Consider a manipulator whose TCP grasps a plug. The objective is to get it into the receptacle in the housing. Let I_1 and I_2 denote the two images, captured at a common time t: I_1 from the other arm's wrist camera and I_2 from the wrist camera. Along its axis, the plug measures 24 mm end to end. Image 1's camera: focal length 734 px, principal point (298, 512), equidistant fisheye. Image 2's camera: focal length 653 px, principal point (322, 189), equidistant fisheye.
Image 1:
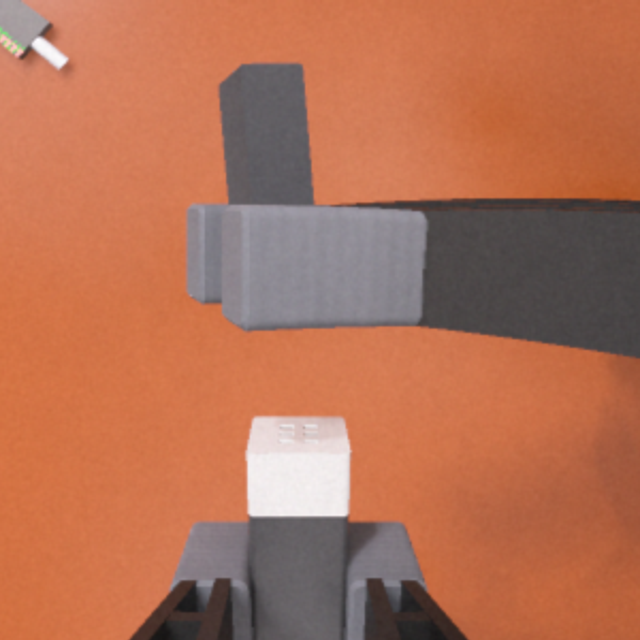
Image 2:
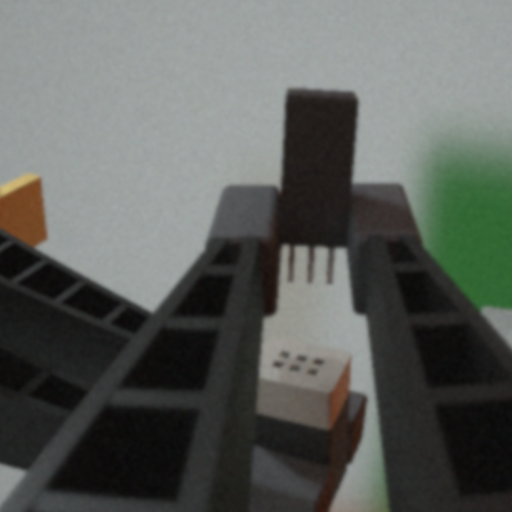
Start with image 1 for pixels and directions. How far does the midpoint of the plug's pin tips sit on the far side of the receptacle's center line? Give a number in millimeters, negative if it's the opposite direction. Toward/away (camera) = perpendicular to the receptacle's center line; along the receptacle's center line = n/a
0.9
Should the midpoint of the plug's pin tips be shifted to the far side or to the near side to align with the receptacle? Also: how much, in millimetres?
near side, 0.9 mm
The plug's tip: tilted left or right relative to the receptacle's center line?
right
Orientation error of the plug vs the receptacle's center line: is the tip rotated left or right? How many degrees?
right, 4 deg
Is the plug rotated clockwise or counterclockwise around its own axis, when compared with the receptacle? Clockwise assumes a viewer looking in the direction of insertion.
counterclockwise
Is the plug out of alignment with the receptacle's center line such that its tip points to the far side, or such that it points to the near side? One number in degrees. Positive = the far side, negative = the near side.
-2
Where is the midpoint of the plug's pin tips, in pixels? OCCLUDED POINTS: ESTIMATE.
(278, 311)
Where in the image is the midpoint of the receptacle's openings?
(298, 433)
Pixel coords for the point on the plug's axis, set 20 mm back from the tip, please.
(262, 115)
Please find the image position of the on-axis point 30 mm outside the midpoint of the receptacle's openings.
(298, 138)
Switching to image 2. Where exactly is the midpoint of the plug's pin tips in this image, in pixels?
(309, 278)
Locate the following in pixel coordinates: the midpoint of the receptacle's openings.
(299, 362)
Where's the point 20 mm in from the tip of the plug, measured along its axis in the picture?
(319, 128)
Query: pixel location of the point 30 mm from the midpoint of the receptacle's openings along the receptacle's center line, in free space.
(297, 155)
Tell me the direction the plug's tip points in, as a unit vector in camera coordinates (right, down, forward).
[-0.06, 0.95, 0.29]
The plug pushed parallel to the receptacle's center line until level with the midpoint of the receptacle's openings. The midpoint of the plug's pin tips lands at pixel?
(310, 356)
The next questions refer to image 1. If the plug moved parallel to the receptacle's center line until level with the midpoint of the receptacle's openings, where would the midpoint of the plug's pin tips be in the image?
(279, 431)
